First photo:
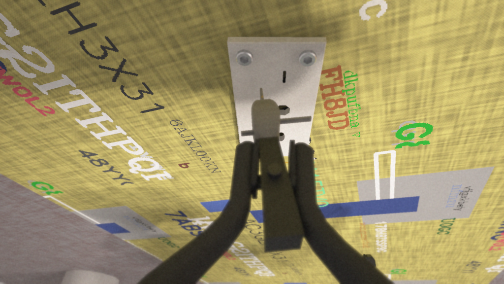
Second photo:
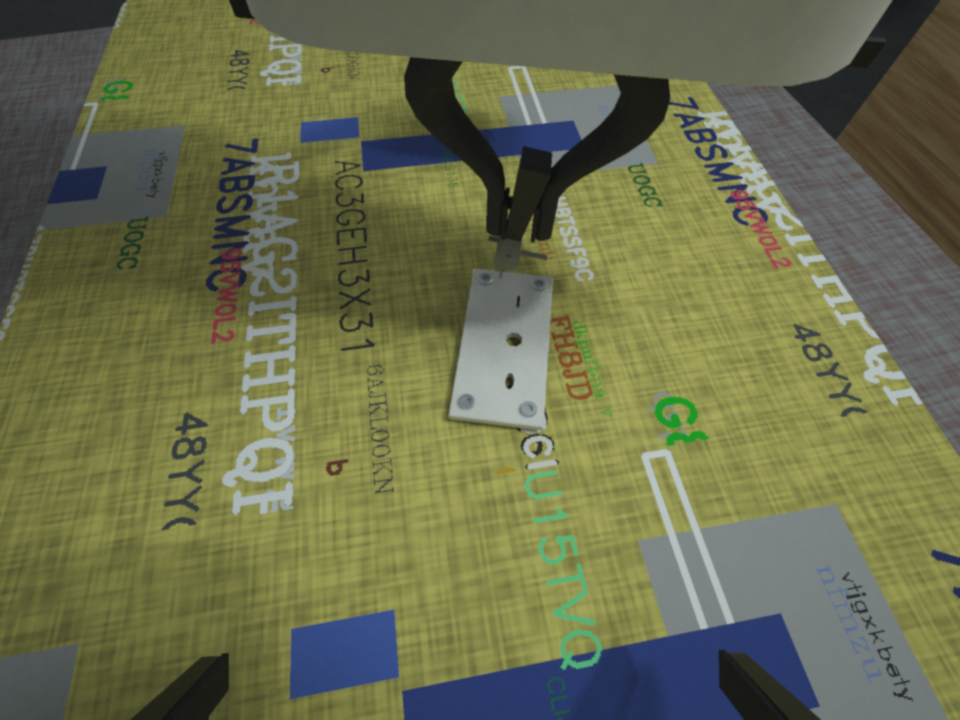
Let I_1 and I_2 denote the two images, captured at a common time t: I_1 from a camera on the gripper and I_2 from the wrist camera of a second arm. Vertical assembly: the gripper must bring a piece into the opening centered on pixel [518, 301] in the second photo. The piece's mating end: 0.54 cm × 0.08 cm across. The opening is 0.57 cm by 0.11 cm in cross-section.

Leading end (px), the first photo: (261, 93)
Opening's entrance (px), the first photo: (284, 77)
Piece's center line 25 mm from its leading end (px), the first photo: (270, 154)
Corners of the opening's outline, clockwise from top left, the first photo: (283, 70), (286, 70), (285, 82), (282, 82)
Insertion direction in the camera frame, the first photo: [0.07, -0.79, 0.61]
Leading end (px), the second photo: (500, 273)
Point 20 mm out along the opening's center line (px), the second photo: (522, 268)
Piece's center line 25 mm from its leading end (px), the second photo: (516, 224)
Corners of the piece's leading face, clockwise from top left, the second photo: (500, 267), (502, 267), (501, 278), (499, 278)
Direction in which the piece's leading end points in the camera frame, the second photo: [-0.16, 0.47, 0.87]
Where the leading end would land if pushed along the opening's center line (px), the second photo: (499, 293)
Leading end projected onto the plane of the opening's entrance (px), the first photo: (262, 69)

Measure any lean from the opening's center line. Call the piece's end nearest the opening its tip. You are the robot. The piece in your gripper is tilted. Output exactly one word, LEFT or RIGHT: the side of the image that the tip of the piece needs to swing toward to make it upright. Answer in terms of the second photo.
RIGHT

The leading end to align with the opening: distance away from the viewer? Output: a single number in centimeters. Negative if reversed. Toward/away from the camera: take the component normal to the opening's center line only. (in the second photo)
-0.32

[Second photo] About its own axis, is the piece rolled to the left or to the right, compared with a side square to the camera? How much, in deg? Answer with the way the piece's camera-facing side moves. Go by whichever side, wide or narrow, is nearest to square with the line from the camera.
8° right

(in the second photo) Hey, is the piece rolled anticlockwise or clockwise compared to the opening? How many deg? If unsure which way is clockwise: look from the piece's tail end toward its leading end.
0°

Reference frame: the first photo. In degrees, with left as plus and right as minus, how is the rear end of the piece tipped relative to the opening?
-9°

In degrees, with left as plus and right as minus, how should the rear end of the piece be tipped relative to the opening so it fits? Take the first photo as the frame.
+9°
